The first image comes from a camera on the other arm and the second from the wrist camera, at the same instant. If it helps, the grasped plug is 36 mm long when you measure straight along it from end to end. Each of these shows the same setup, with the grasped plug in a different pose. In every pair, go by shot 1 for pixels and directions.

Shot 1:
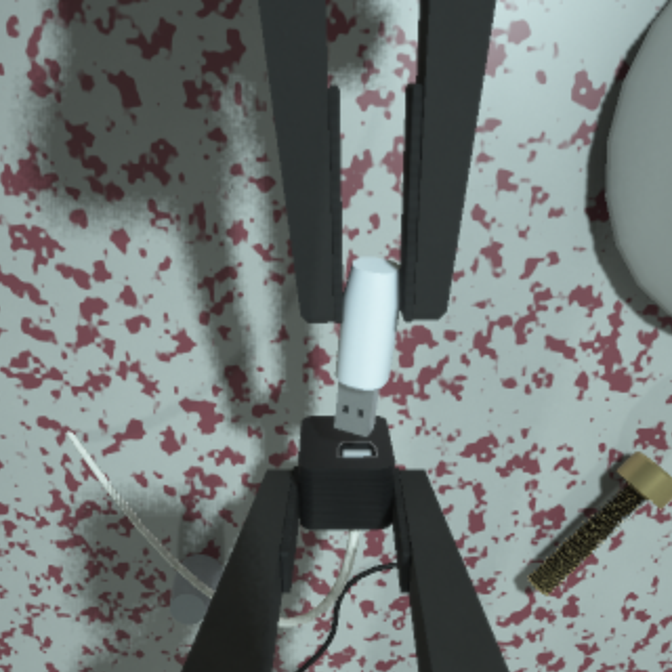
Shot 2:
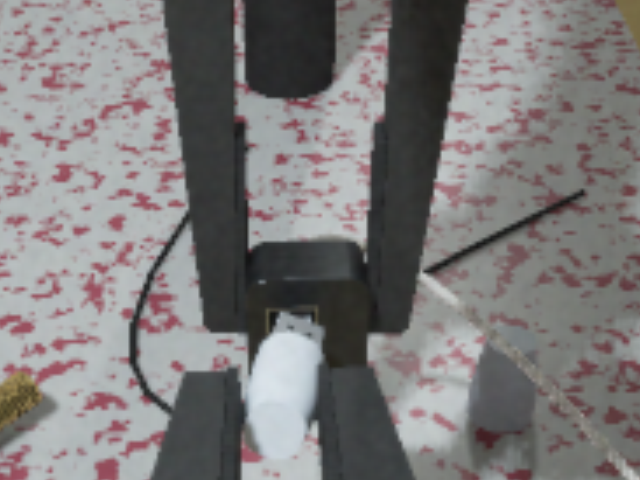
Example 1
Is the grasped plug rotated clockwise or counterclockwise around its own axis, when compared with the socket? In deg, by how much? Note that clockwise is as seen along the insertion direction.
Clockwise, 22 degrees
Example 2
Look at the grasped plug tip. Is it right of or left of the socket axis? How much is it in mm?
0 mm
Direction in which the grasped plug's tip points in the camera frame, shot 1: [-0.09, 0.78, 0.62]

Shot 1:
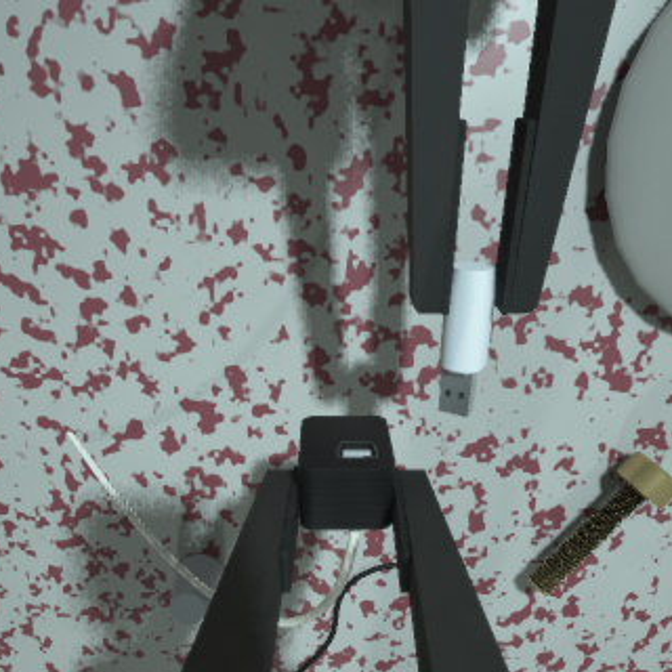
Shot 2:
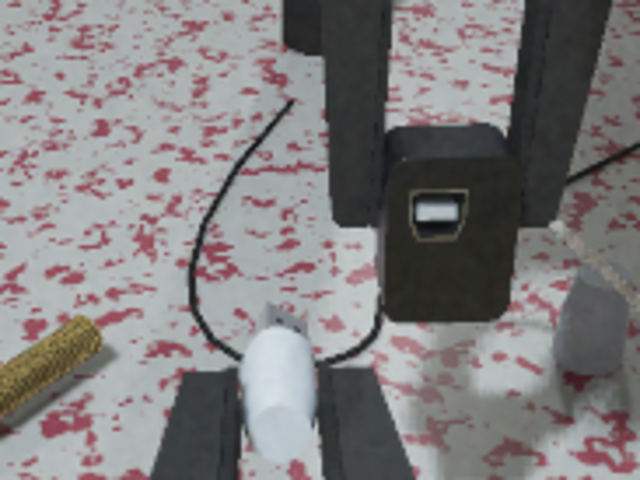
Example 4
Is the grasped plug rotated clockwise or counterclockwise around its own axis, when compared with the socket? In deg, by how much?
Clockwise, 31 degrees
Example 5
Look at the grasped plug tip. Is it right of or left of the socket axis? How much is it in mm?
Right, 24 mm
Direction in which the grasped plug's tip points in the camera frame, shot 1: [0.00, 0.83, 0.56]

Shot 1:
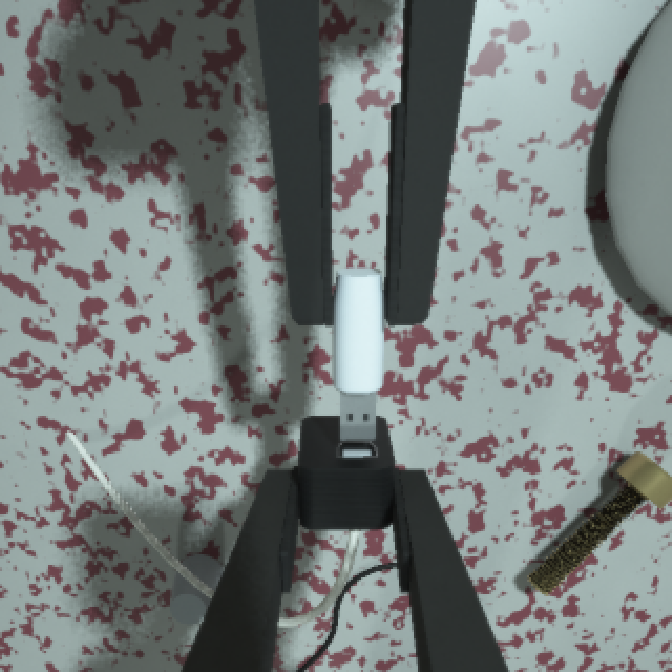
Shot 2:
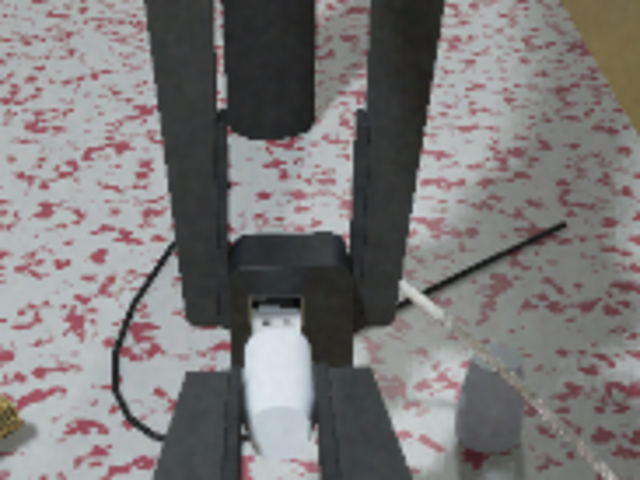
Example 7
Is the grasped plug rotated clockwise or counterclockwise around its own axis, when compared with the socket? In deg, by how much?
0 degrees
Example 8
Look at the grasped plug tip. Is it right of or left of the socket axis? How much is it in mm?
0 mm
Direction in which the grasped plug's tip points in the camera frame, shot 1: [0.00, 0.86, 0.51]

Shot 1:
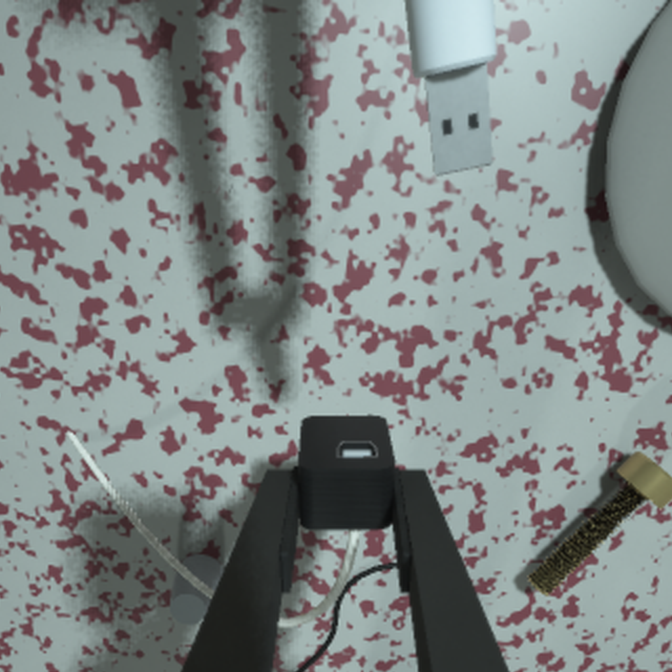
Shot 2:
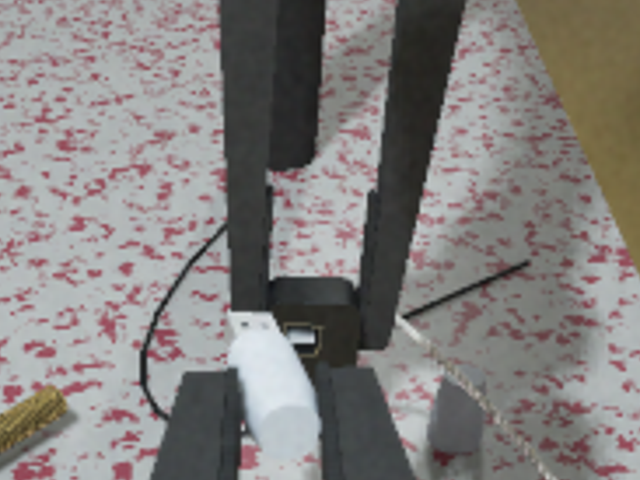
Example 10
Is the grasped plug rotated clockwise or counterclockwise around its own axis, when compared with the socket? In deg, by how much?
Clockwise, 6 degrees
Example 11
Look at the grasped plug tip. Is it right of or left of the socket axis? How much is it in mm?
Right, 17 mm
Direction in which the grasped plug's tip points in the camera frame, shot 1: [0.19, 0.83, 0.53]

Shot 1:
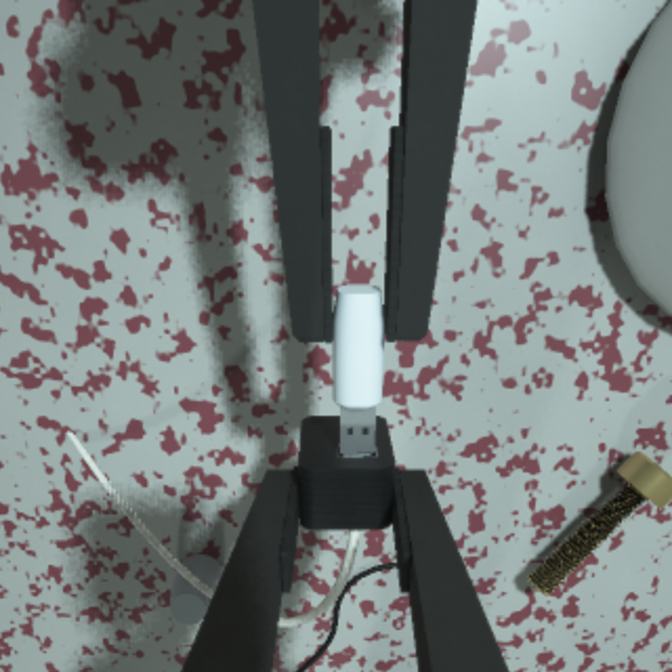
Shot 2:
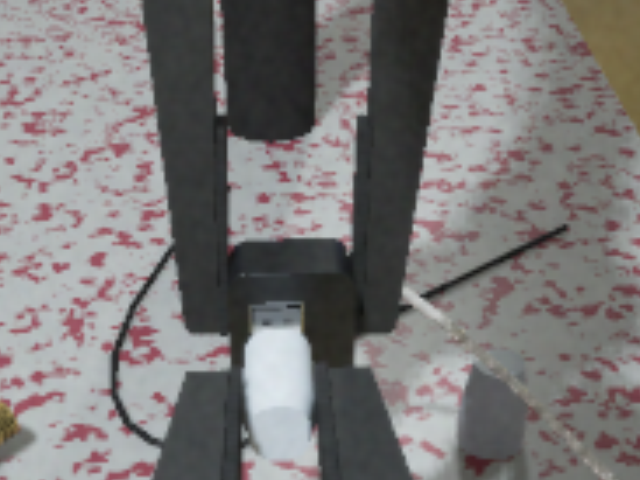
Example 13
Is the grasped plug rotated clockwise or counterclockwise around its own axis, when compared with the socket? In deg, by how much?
0 degrees
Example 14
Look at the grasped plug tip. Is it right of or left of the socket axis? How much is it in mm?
0 mm
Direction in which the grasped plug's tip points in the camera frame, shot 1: [0.00, 0.86, 0.51]

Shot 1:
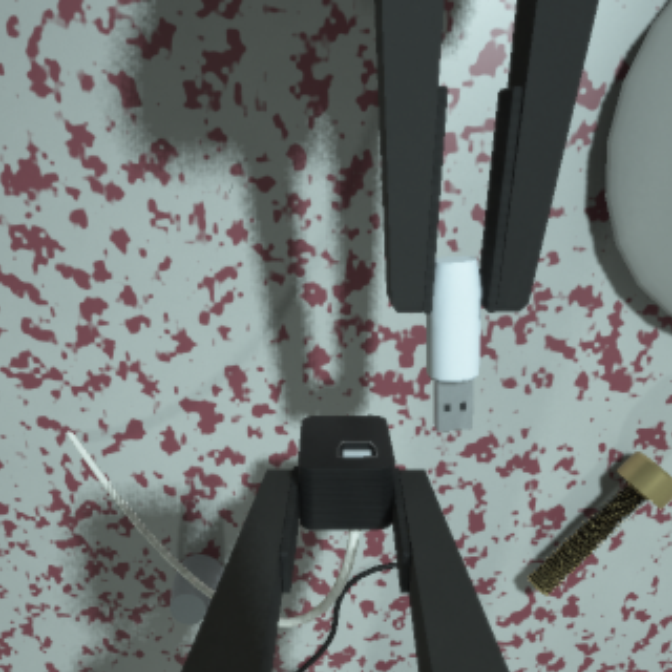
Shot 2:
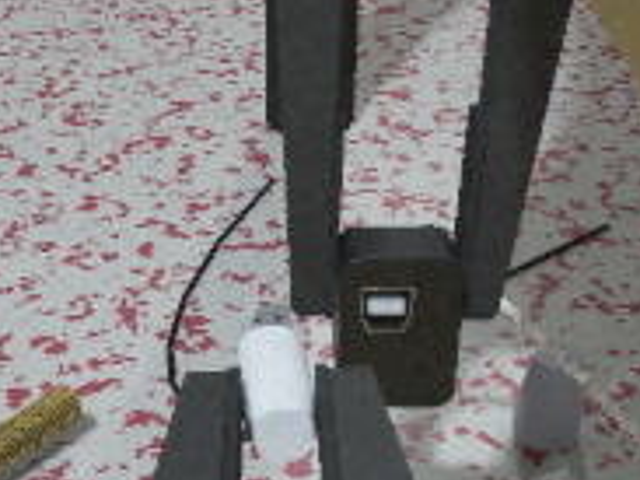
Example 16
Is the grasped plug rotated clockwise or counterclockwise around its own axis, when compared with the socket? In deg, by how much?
Counterclockwise, 1 degree
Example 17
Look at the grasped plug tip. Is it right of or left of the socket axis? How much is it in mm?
Right, 22 mm
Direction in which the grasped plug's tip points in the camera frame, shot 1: [0.07, 0.87, 0.48]
